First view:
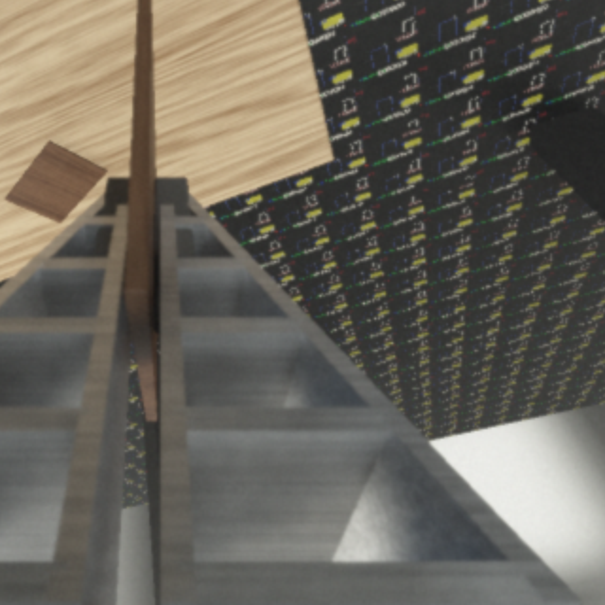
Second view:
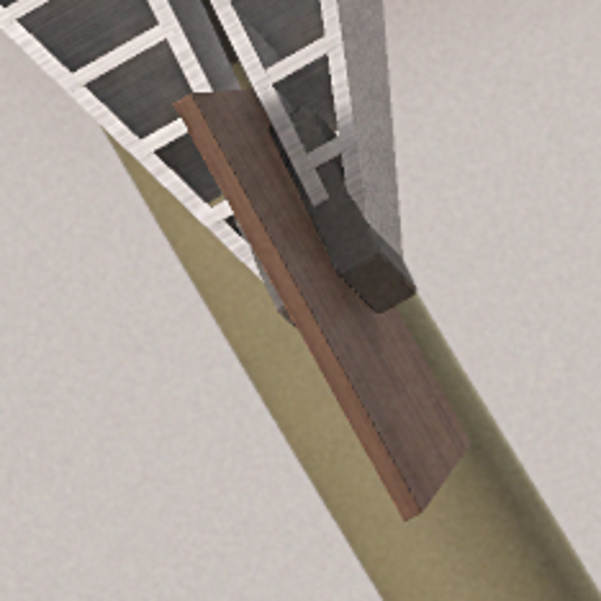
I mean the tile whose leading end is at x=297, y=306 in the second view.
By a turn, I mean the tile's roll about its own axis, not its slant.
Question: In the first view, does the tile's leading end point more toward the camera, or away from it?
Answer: Away

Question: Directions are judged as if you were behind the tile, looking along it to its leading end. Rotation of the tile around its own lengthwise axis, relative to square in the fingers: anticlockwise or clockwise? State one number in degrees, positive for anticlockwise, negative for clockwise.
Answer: 0
